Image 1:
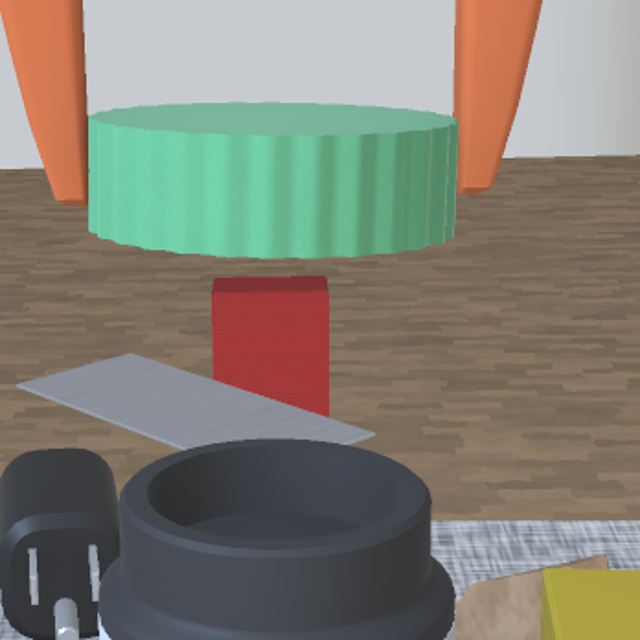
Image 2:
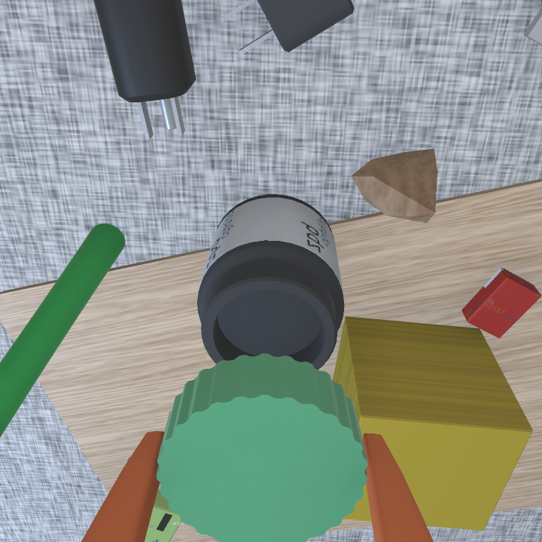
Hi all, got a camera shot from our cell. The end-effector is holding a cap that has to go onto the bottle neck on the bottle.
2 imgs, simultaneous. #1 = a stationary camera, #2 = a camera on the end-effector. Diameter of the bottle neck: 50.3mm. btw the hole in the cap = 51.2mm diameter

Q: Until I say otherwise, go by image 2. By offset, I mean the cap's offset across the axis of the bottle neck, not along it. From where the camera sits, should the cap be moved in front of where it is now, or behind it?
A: in front
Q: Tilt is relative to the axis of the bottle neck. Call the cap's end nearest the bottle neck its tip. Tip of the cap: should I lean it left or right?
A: Right.
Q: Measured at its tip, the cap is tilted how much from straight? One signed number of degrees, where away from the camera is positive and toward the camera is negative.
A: +5°
